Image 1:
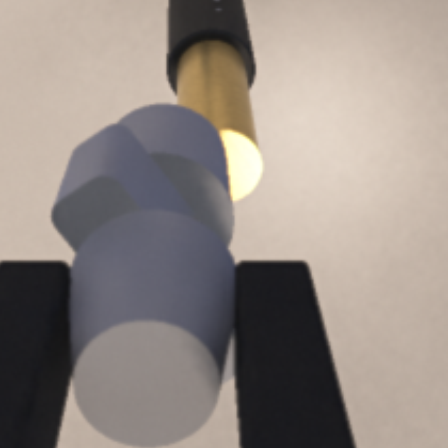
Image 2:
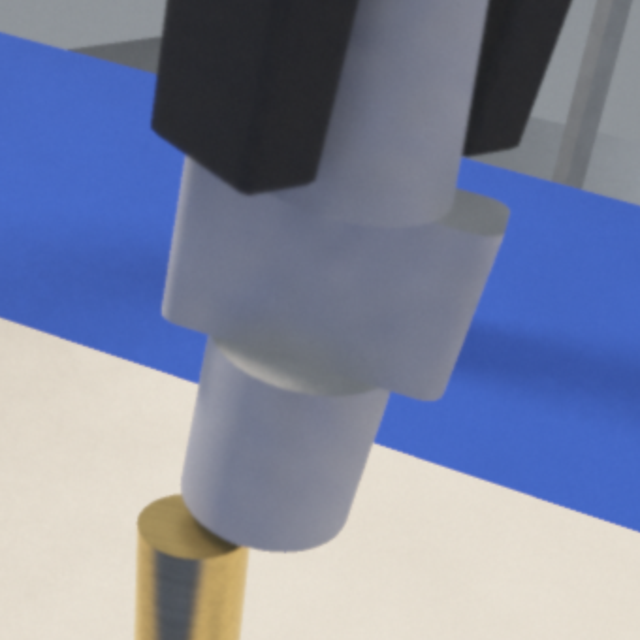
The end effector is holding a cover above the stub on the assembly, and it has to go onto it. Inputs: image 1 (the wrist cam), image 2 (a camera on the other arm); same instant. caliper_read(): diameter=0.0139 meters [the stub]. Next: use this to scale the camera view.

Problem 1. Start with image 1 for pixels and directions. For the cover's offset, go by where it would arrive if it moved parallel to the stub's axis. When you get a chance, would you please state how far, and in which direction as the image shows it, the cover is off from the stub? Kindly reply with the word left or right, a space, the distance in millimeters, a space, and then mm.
left 9.0 mm
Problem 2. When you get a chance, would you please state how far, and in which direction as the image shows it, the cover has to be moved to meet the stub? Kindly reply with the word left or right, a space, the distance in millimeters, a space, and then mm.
right 9.0 mm
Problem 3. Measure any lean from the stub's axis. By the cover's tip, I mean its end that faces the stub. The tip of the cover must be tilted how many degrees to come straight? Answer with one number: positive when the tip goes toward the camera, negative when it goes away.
+9°
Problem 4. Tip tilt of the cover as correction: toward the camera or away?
As correction, the tip should be tilted 9° toward the camera.
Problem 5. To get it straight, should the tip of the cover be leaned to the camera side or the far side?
Lean it 9° to the camera side.
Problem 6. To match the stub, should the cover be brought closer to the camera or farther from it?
Farther
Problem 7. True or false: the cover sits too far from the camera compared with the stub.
False
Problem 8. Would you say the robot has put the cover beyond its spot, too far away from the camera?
No
